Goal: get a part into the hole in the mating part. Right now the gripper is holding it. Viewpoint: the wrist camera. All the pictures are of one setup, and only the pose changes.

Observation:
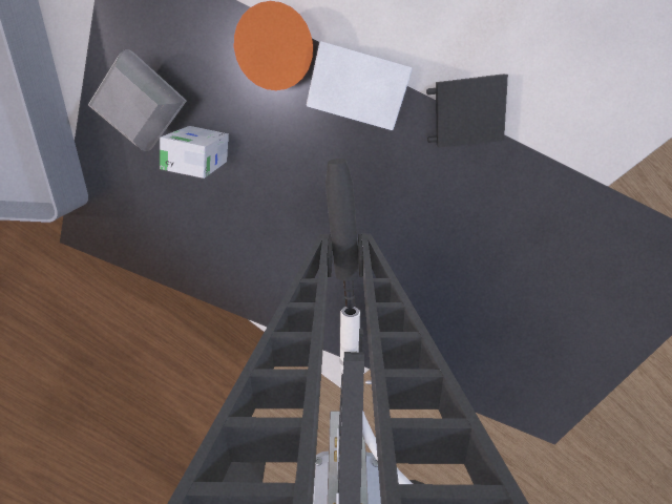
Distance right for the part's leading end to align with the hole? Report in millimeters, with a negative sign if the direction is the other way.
0.0
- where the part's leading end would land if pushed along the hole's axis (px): (350, 306)
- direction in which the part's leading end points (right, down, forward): [0.10, 0.87, 0.48]

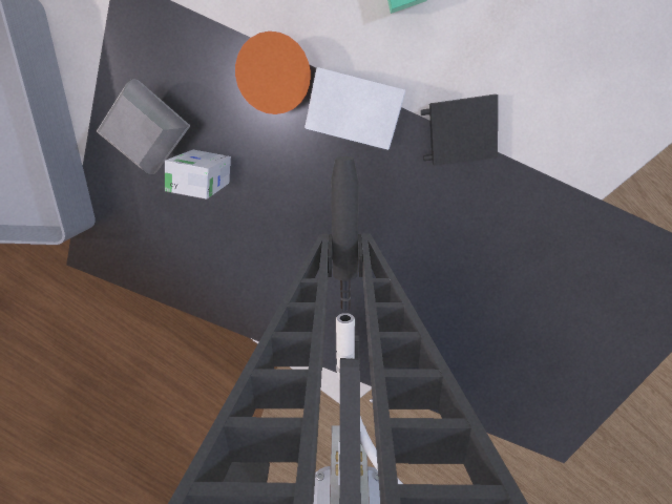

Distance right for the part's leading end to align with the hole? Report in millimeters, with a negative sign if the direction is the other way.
-0.1
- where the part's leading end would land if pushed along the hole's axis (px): (345, 322)
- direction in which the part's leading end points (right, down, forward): [0.02, 0.90, 0.43]

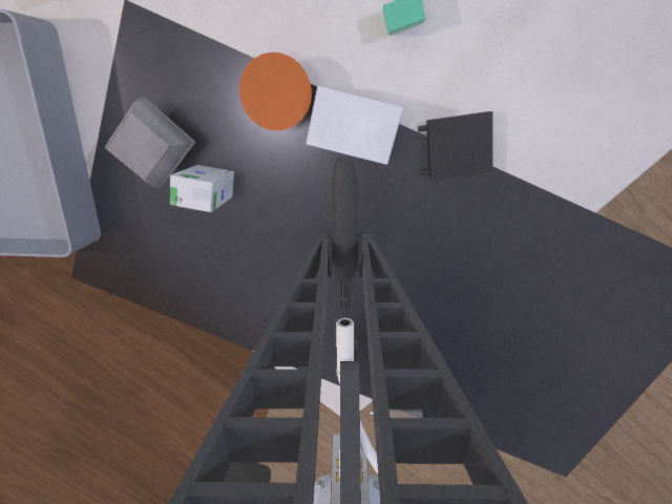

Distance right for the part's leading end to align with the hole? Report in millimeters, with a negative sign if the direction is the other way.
-0.2
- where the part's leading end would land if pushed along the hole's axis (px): (345, 333)
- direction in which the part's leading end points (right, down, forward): [0.02, 0.89, 0.46]

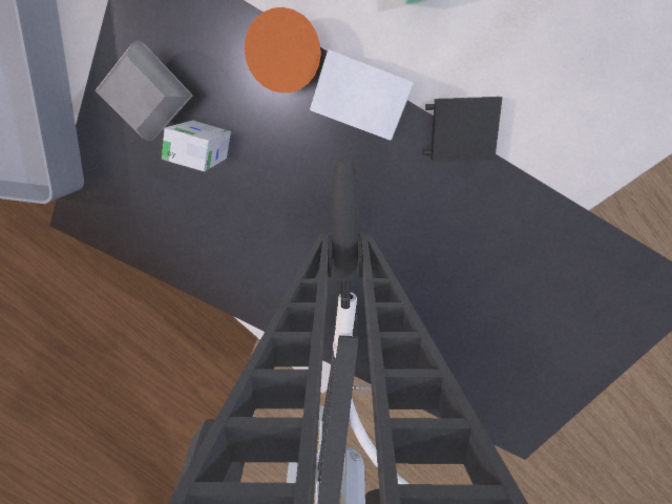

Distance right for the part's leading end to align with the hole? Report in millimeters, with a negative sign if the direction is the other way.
+0.5
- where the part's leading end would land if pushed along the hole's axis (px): (345, 308)
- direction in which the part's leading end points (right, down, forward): [0.02, 0.89, 0.46]

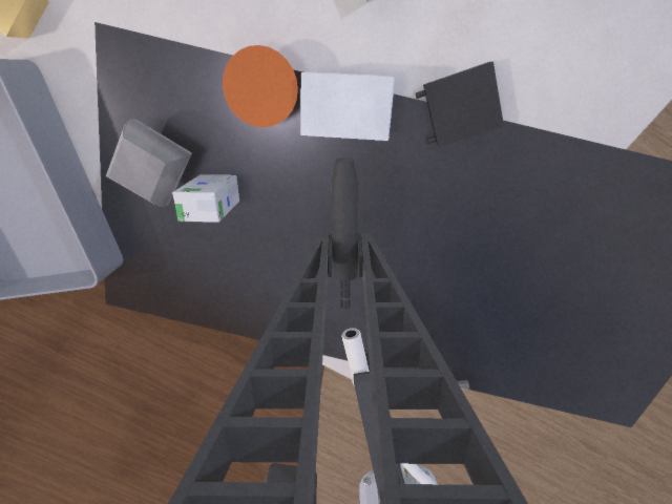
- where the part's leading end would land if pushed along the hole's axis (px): (350, 329)
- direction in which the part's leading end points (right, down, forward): [0.02, 0.89, 0.46]

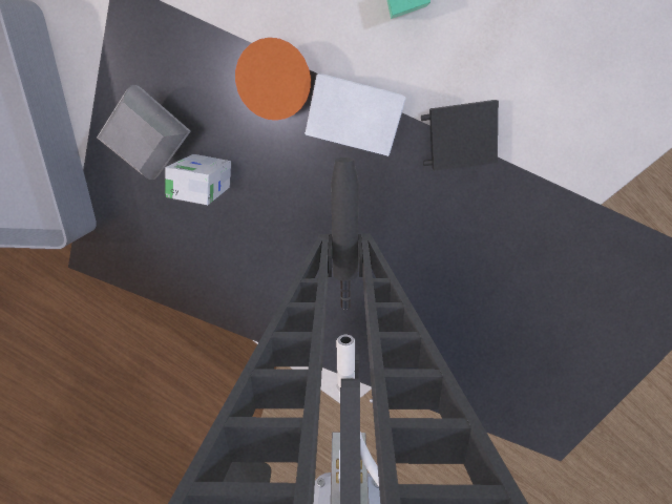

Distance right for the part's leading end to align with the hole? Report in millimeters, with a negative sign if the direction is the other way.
0.0
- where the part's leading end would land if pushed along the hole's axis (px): (345, 340)
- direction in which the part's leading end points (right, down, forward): [0.02, 0.89, 0.46]

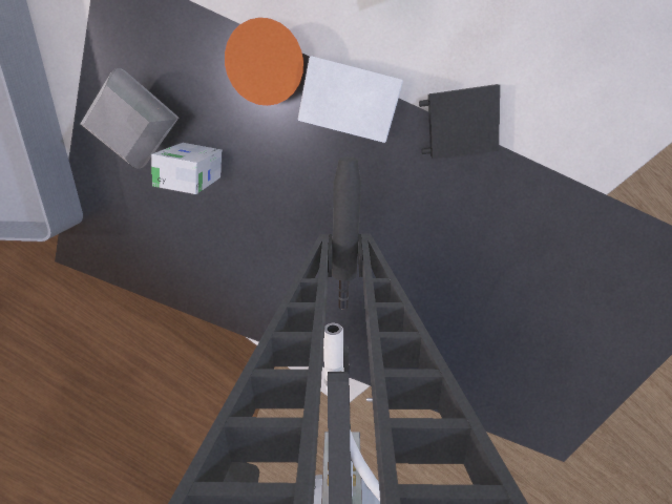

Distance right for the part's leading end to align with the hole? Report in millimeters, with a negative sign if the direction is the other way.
-3.7
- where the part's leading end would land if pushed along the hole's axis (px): (343, 311)
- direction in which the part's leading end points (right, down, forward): [-0.02, 0.89, 0.45]

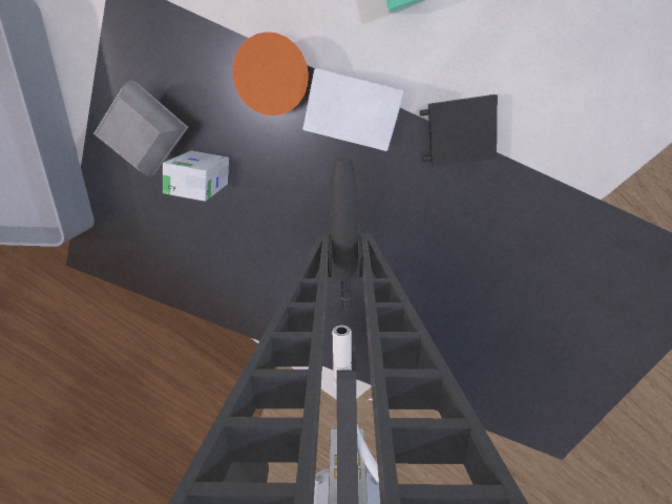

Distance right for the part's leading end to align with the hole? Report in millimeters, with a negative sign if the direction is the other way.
-1.9
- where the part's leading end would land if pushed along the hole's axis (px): (346, 330)
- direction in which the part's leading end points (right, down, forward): [0.04, 0.89, 0.45]
